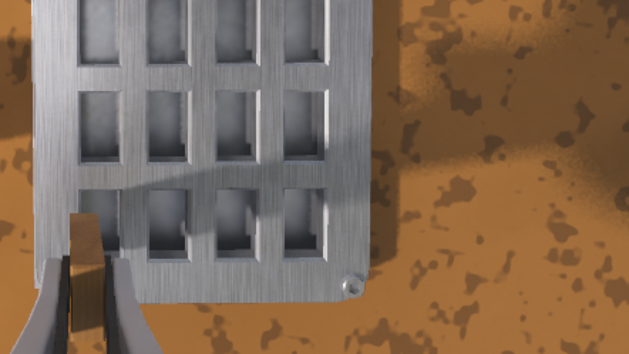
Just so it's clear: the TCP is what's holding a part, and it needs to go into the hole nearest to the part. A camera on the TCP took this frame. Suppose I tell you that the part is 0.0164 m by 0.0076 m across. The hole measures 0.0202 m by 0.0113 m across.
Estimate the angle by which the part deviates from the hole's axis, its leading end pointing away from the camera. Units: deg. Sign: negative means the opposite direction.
4
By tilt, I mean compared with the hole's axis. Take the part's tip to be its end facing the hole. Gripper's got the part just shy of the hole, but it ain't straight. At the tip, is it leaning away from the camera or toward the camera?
Away
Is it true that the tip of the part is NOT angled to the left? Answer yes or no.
no
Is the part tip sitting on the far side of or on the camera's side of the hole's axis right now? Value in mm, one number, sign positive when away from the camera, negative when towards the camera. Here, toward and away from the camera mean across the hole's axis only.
0.4
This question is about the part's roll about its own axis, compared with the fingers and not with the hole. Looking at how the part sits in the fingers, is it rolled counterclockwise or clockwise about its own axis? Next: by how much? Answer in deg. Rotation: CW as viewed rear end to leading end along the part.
0°
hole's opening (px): (100, 226)
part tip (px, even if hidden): (83, 243)
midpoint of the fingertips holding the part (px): (86, 277)
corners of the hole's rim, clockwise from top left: (81, 191), (120, 191), (120, 260), (81, 260)
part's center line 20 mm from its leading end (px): (85, 275)
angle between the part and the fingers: 3°
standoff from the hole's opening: 9.7 mm
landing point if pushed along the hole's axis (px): (83, 227)
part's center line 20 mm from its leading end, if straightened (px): (83, 281)
